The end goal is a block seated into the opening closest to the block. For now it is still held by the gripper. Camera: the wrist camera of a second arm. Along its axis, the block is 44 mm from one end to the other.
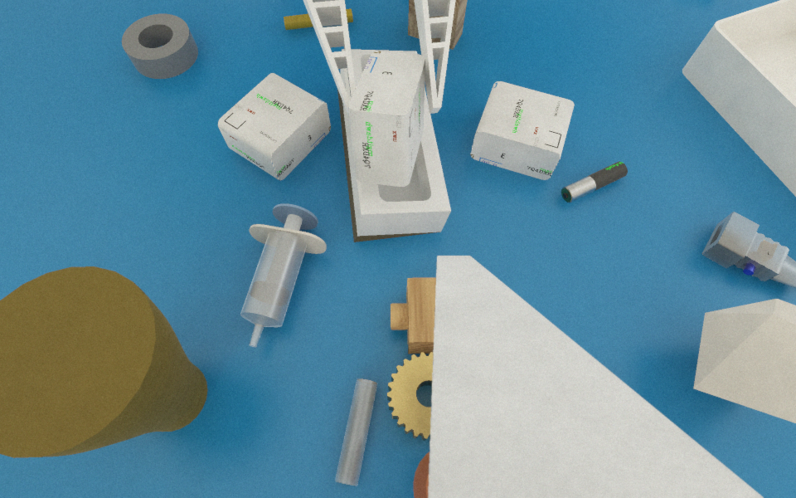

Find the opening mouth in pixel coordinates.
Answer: x=400, y=161
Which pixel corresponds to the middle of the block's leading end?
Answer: x=391, y=152
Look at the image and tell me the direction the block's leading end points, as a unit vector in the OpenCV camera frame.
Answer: [0.02, 0.63, 0.77]
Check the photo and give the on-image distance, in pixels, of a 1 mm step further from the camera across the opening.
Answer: 1.4
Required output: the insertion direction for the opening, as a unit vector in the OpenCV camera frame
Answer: [-0.15, 0.45, 0.88]
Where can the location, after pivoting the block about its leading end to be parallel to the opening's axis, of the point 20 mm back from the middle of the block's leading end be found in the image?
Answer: x=396, y=128
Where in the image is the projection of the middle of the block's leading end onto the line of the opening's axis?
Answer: x=403, y=148
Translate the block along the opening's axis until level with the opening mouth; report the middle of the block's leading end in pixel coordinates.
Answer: x=388, y=165
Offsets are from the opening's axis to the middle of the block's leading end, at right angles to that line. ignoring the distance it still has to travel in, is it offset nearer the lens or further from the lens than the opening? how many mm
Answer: nearer the lens, 5.0 mm
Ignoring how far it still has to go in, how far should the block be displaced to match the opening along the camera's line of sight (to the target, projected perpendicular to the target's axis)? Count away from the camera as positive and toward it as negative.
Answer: +5.0 mm
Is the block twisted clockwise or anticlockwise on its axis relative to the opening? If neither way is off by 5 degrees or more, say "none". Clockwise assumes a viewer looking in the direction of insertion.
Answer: clockwise
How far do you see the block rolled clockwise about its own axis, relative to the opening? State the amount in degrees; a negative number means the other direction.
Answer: 20
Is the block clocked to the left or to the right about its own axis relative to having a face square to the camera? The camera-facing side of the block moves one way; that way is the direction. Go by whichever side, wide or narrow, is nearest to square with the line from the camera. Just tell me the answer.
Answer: left
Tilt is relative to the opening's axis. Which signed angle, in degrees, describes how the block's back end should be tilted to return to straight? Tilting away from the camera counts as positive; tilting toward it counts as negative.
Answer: -11°
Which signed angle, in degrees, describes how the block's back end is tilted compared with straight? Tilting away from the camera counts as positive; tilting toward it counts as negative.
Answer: +11°
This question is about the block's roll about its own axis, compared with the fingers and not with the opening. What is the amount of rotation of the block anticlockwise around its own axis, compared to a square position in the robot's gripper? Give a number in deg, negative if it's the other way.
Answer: -20
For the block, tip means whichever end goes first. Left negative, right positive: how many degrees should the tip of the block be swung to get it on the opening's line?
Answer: -12°
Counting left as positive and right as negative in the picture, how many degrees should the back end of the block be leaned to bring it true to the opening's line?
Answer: -12°
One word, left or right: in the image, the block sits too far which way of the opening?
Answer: left
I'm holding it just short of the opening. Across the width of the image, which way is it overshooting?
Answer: To the left.
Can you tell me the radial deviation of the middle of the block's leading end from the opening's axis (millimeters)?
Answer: 7.9
